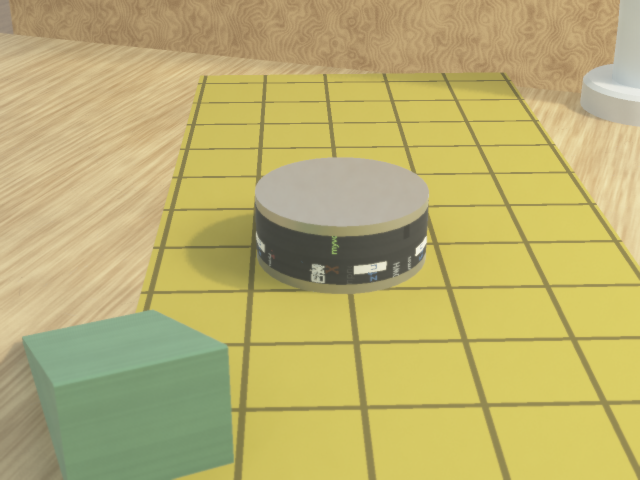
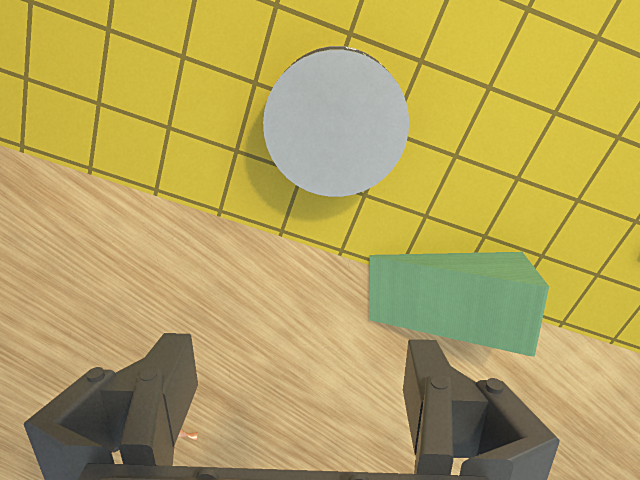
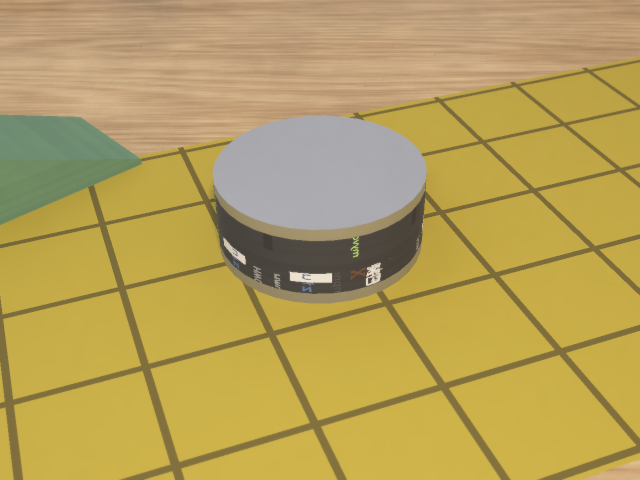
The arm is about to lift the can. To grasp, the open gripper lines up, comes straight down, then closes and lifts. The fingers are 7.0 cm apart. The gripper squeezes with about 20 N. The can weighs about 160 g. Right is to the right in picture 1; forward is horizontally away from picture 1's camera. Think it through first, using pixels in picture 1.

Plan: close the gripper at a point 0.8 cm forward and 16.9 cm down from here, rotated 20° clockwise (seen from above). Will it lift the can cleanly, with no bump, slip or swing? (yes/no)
Open fingertips: (254, 190) and (247, 249)
Their height above the table: 1.8 cm
Way in: clear.
The fingers overlap it by 1.7 cm from their tips.
They only catch its edge, so the first finger pushes it aside.
Answer: no
